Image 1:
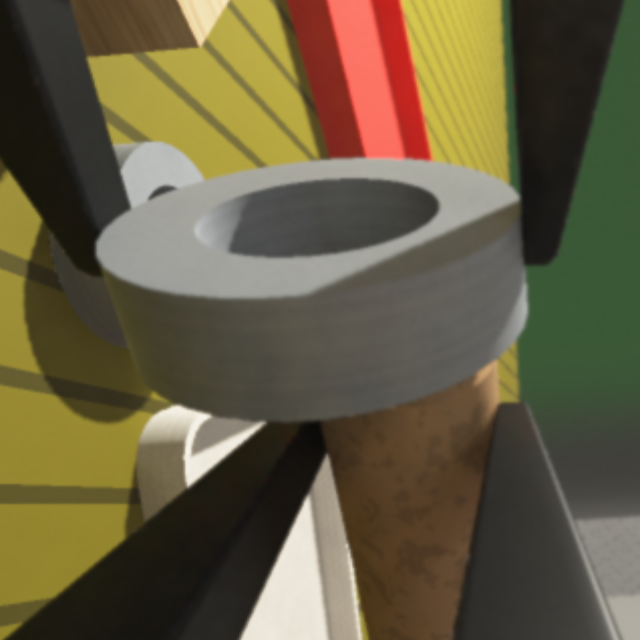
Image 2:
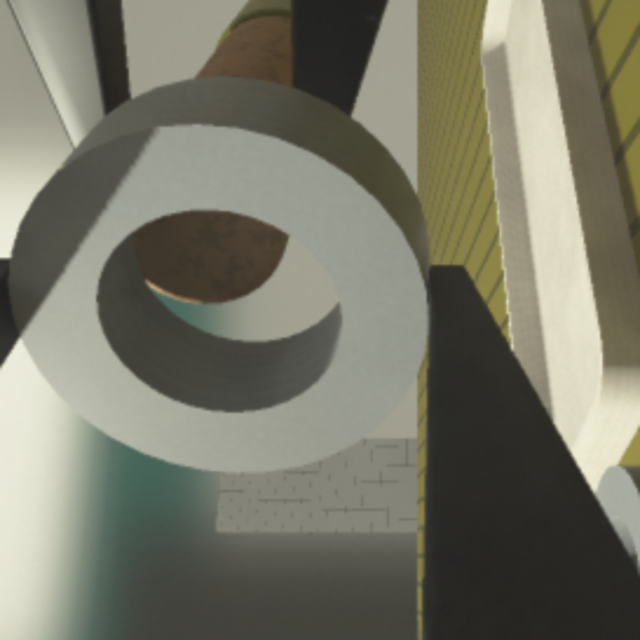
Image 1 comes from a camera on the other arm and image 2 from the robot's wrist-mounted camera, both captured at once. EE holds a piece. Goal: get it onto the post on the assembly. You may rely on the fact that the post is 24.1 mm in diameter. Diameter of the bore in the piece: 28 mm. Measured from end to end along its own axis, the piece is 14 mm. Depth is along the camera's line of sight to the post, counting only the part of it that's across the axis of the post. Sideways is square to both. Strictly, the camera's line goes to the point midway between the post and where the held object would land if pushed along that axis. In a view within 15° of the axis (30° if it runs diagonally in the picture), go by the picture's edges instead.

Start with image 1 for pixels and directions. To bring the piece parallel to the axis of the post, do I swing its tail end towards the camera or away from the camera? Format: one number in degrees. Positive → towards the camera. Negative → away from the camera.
1.9
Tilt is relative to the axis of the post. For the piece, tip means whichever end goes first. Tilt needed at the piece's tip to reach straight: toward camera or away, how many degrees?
Away, 1.9°
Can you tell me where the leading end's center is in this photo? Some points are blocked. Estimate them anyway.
(341, 319)
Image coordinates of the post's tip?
(403, 345)
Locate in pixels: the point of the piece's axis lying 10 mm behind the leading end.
(328, 246)
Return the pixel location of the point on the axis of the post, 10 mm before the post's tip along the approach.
(393, 276)
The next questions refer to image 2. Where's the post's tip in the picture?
(193, 234)
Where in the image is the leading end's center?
(243, 252)
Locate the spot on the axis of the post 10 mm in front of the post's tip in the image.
(172, 273)
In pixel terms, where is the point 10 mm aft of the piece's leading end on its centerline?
(227, 296)
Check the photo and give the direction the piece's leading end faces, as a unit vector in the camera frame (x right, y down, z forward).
[0.02, -0.47, 0.88]
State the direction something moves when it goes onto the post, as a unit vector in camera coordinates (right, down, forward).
[0.03, -0.44, 0.90]
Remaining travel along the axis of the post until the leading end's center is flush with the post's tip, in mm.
3.9 mm
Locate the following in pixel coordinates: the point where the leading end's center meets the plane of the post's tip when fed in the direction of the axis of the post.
(249, 237)
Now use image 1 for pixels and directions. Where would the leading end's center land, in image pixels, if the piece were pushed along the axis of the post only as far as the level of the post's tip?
(346, 345)
